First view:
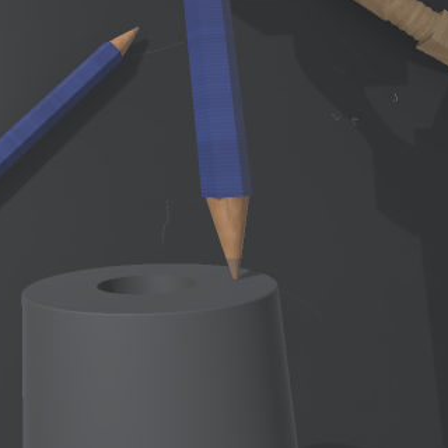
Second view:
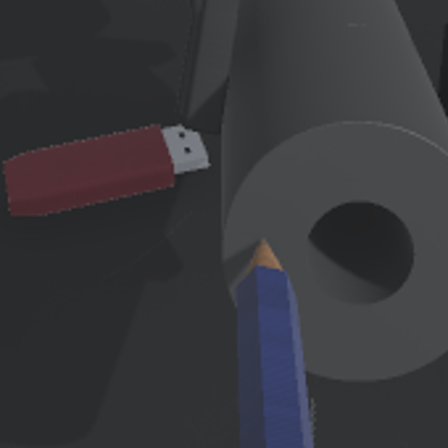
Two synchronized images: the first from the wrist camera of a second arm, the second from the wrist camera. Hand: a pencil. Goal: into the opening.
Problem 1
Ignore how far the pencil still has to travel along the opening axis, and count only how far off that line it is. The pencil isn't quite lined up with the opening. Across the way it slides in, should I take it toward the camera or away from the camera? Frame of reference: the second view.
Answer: away
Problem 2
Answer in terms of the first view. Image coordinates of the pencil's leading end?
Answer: [235, 278]
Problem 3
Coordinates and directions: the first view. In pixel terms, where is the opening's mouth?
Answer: [146, 283]
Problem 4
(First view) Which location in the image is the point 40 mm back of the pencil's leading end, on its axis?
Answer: [208, 14]
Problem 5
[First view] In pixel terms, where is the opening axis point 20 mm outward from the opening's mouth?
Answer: [137, 143]
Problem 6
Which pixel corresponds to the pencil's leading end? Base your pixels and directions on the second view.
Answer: [262, 241]
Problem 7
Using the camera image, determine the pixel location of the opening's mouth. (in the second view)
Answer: [359, 253]
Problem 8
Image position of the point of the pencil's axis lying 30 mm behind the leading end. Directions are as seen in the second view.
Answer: [273, 396]
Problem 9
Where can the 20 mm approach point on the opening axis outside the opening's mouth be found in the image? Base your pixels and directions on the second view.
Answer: [380, 350]
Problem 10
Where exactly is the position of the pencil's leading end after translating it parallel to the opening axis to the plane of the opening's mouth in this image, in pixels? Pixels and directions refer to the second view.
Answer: [262, 240]
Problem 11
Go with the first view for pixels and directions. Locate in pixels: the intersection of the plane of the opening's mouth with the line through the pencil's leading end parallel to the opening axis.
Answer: [235, 279]
